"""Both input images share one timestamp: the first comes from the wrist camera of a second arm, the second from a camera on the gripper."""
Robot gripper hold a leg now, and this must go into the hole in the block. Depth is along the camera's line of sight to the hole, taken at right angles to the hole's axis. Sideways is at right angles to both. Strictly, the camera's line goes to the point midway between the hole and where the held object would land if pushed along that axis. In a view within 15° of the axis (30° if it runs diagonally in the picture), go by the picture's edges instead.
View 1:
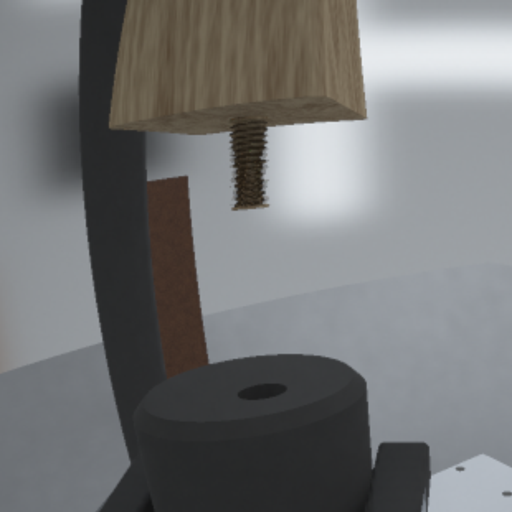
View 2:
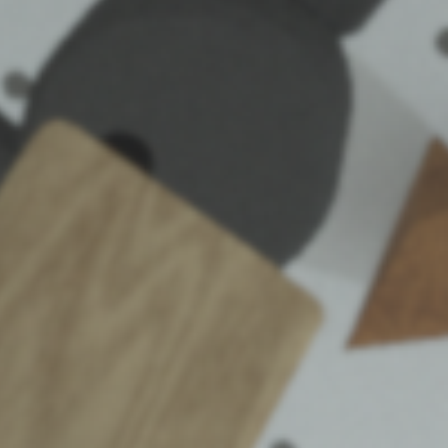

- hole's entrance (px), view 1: (262, 391)
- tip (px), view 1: (250, 208)
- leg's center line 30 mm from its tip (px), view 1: (250, 15)
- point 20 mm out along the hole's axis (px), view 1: (248, 255)
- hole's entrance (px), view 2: (121, 162)
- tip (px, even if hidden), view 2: (135, 274)
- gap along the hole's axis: 26.5 mm
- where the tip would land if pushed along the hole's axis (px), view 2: (176, 182)
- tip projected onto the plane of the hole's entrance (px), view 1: (265, 378)
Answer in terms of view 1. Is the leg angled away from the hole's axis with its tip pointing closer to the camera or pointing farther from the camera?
farther
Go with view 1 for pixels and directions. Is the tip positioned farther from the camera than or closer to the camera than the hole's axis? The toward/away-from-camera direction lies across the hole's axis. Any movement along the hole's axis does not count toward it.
farther
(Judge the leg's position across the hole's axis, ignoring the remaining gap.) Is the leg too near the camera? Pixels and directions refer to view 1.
No
